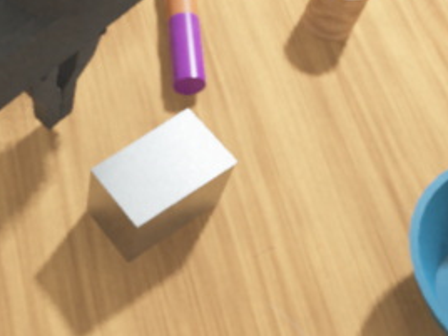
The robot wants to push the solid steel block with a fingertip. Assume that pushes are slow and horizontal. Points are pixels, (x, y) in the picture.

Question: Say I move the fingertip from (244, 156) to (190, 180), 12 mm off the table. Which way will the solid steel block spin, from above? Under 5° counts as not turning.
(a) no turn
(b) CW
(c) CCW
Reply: a
